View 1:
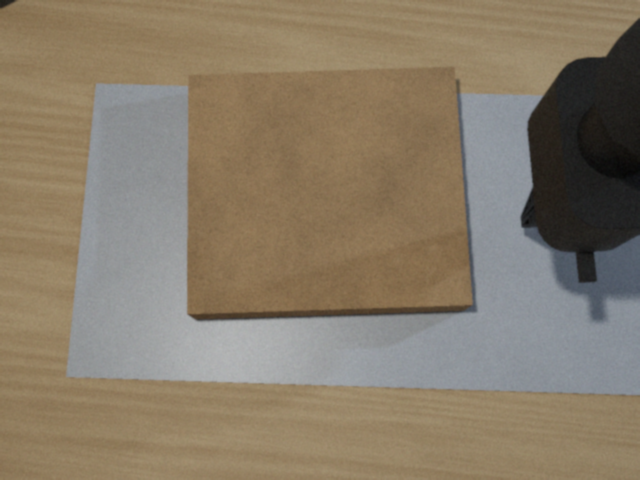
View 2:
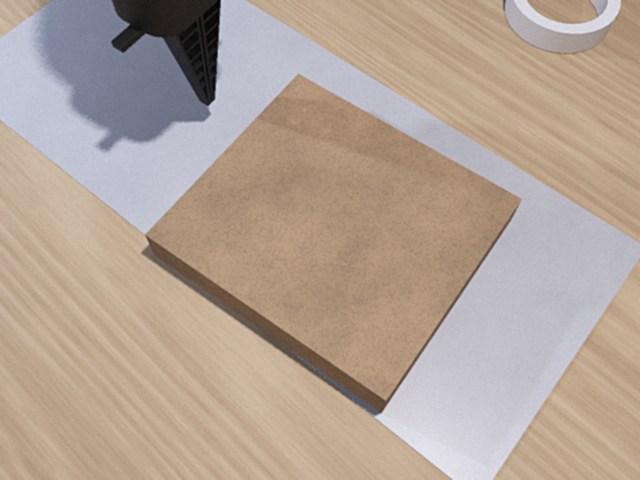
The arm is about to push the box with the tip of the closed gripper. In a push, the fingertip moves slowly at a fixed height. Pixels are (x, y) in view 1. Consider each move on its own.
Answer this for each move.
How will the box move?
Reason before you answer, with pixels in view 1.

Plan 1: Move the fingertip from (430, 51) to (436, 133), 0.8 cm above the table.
Center of mass: (325, 191)
Looking along the push, its line passes 8.9 cm left of the center of mass.
Pushing on the left turns it clockwise.
Answer: It slides, and turns clockwise by about 15° (seen from above).

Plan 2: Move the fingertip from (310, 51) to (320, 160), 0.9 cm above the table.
Center of mass: (325, 191)
Looking along the push, its line passes 0.2 cm right of the center of mass.
That leaves almost no lever to turn it.
Answer: It slides along with almost no turn.

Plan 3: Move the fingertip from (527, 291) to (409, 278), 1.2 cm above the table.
Center of mass: (325, 191)
Looking along the push, its line passes 5.9 cm left of the center of mass.
Pushing on the left turns it clockwise.
Answer: It slides, and turns clockwise by about 10° (seen from above).
